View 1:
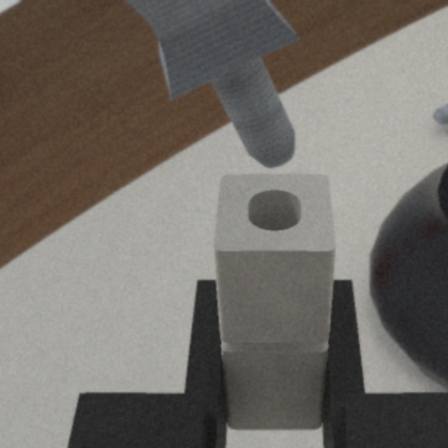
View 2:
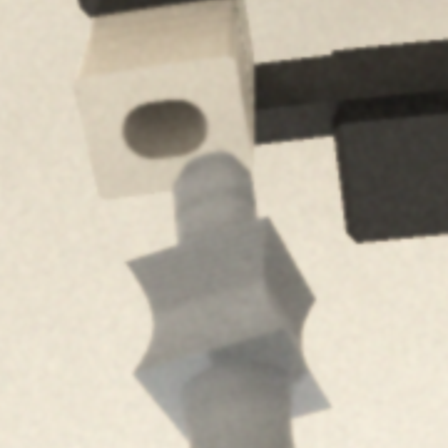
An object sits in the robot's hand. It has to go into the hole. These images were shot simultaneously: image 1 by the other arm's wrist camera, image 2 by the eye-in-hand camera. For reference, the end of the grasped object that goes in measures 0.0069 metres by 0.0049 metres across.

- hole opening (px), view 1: [274, 209]
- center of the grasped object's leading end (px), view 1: [276, 153]
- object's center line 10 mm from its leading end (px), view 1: [235, 69]
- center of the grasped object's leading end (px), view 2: [210, 166]
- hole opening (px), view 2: [164, 129]
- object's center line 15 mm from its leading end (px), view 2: [225, 303]
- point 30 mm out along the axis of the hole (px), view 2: [144, 294]
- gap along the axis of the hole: 9.9 mm
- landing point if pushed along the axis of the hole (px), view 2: [213, 120]
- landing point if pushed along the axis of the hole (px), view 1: [276, 233]
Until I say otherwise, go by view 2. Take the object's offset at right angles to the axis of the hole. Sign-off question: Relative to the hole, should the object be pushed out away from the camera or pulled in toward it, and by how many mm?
Out away from the camera, 1.3 mm
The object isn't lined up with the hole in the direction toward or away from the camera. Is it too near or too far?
Too near
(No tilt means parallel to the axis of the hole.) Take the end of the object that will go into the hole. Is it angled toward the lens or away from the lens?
Toward the lens
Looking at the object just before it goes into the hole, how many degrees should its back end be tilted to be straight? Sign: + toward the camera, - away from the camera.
+20.5°
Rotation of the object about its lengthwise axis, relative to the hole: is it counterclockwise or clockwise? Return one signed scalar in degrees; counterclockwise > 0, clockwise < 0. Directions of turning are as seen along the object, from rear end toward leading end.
+13.2
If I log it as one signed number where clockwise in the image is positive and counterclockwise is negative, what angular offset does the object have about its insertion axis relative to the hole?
-13.2°
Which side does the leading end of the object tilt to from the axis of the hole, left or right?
left
